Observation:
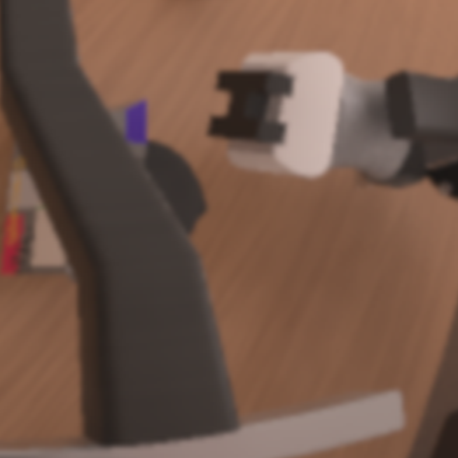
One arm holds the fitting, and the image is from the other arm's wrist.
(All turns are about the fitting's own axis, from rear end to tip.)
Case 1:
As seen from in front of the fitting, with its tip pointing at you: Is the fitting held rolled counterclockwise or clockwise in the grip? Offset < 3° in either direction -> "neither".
Clockwise
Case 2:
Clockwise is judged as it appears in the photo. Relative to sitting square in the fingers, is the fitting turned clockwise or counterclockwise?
Clockwise
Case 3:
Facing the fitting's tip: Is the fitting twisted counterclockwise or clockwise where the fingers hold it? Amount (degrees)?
18° clockwise
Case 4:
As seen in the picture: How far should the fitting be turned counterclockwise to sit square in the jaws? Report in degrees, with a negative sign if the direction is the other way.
18
